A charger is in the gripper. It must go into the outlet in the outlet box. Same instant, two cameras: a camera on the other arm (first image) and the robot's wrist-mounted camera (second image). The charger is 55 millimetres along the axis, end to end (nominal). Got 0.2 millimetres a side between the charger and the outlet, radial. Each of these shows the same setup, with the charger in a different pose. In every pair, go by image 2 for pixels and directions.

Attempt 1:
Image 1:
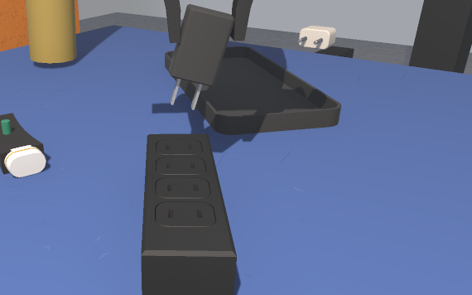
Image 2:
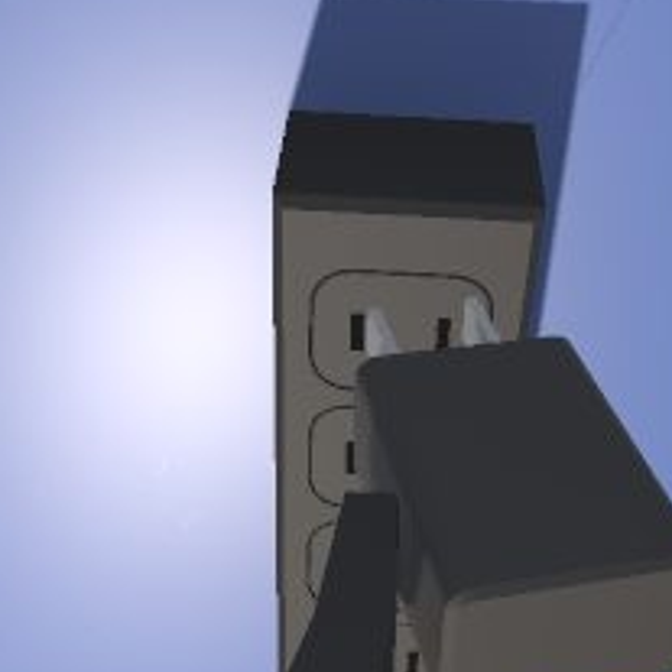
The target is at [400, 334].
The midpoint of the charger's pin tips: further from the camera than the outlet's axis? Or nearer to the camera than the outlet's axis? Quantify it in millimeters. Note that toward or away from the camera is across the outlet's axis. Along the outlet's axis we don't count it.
15.4 mm nearer
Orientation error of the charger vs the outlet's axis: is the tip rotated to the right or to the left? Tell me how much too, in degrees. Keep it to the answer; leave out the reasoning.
15 degrees left

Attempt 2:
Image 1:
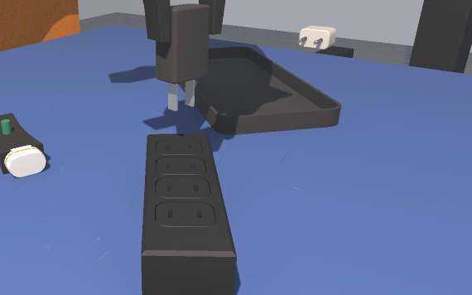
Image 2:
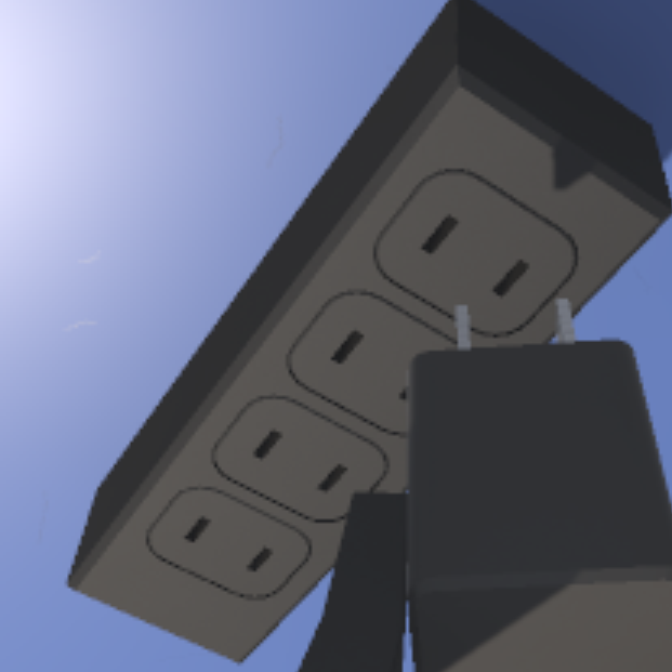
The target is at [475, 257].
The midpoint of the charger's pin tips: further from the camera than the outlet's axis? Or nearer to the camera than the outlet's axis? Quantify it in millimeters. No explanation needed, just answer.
3.7 mm nearer
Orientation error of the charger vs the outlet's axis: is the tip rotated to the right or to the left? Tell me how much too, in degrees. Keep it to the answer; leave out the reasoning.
2 degrees left

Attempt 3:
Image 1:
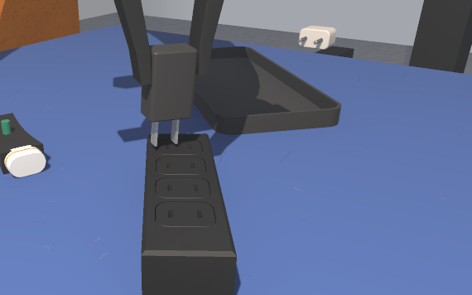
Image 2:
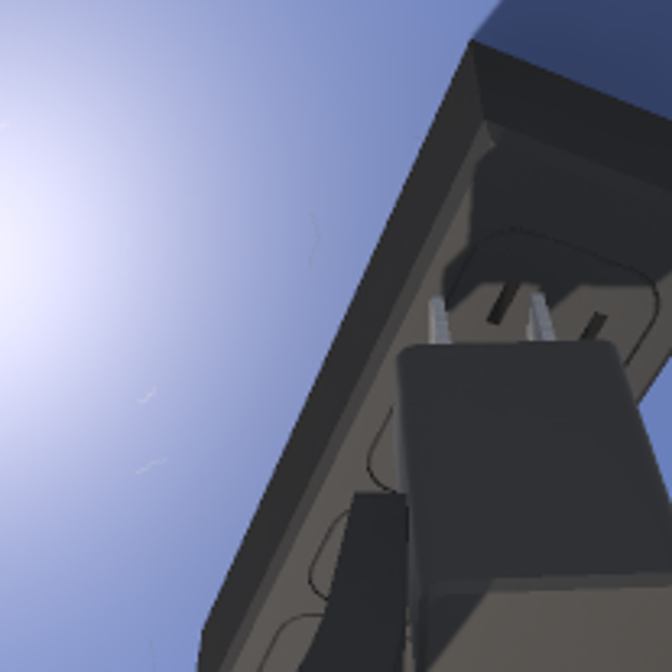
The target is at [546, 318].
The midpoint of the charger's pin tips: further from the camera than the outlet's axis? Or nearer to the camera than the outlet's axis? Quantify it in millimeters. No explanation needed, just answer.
4.1 mm nearer
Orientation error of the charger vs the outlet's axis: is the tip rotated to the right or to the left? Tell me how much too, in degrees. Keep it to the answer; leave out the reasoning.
2 degrees left

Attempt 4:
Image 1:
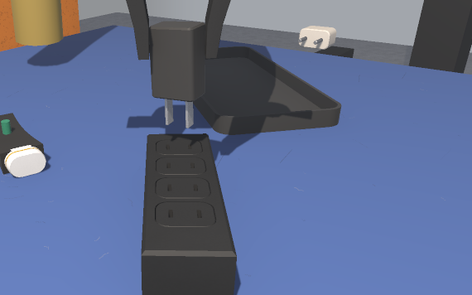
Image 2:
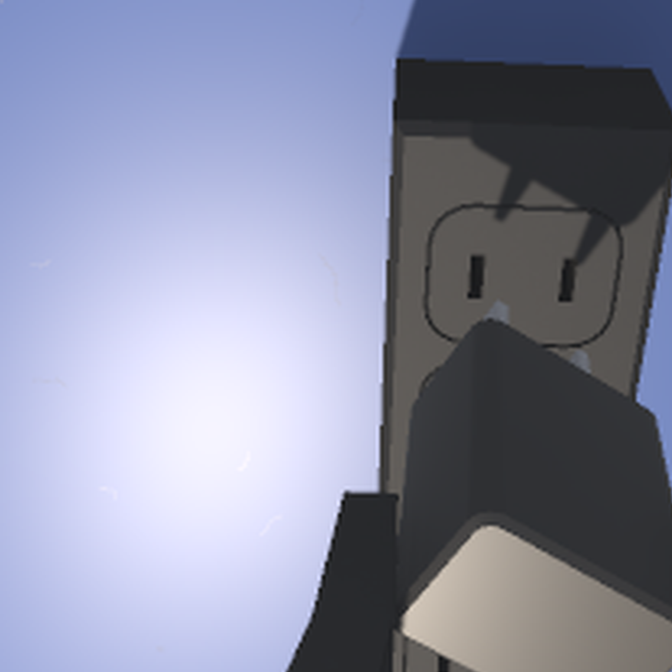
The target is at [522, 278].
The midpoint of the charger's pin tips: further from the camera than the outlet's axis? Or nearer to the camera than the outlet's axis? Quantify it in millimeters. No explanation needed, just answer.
2.2 mm further
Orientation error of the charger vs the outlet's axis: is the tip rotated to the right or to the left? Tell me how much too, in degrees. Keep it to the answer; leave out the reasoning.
3 degrees right

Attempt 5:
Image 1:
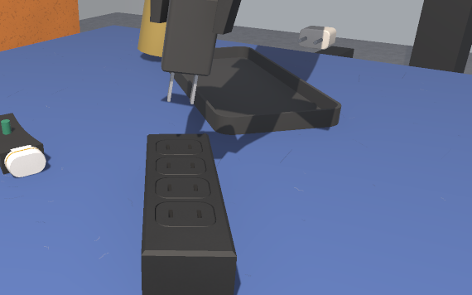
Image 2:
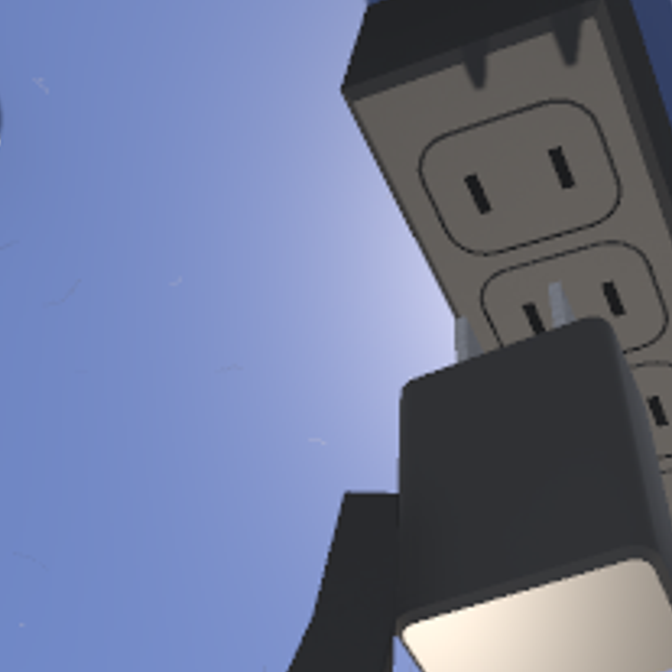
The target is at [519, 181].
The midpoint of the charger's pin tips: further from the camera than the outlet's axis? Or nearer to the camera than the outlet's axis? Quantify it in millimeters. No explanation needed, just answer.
2.3 mm further
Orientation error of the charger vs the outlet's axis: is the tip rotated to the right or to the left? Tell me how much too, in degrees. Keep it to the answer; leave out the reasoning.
6 degrees left

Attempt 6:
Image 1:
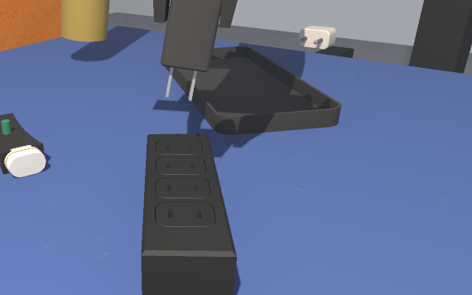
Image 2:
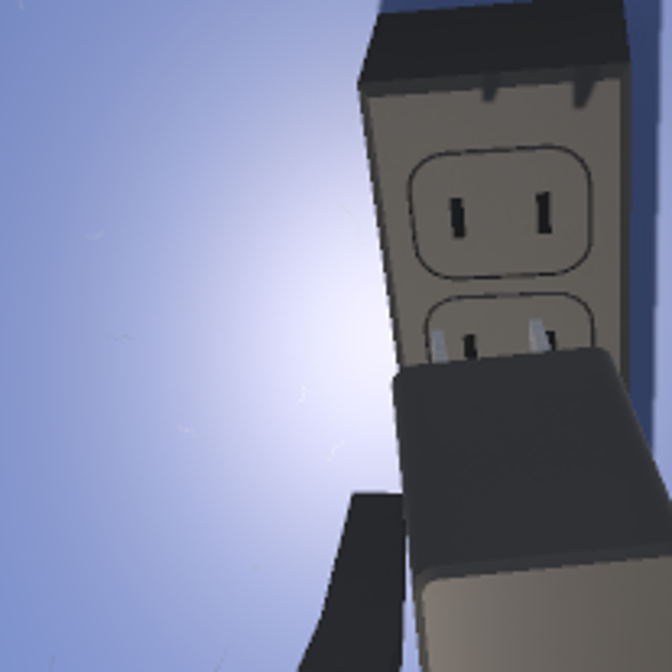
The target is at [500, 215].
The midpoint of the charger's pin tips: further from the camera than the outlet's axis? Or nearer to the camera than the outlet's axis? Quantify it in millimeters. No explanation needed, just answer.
2.2 mm further
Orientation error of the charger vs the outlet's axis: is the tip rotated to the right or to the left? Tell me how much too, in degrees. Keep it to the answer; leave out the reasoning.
9 degrees left
